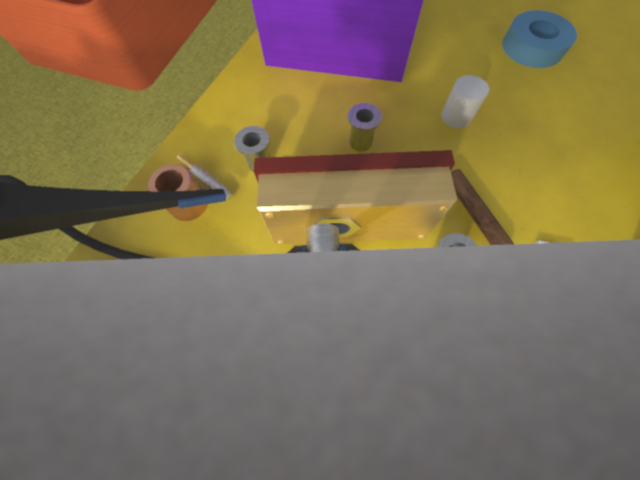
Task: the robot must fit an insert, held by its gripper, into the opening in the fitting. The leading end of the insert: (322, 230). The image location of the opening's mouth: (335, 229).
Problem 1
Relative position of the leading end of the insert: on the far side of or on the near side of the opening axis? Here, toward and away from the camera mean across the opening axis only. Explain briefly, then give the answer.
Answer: Tip at (322, 230), opening at (335, 229)
Gap along the axis ≈ 6.0 mm
Pushed straight in, it lands at (321, 220)
Its miss has a component of 9.4 px to the near side
Scale that way ≈ 0.74 px/mm
Offset = 9.4 / 0.74 = 12.7 mm
So: near side
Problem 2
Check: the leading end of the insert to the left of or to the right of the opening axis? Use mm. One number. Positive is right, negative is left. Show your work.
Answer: Tip at (322, 230), opening at (335, 229)
Gap along the axis ≈ 6.0 mm
Pushed straight in, it lands at (321, 220)
Its miss has a component of 12.7 px left
Scale that way ≈ 1.77 px/mm
Offset = 12.7 / 1.77 = 7.2 mm
So: -7.2
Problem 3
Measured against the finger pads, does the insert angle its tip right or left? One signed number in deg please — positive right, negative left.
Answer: -1
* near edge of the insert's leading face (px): (321, 223)
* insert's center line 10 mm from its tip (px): (323, 247)
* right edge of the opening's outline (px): (350, 228)
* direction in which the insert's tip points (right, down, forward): [-0.05, -0.92, 0.38]
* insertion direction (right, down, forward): [-0.03, -0.92, 0.39]
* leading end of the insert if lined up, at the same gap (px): (335, 238)
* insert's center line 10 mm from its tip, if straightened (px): (323, 247)
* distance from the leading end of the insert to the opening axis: 14.6 mm
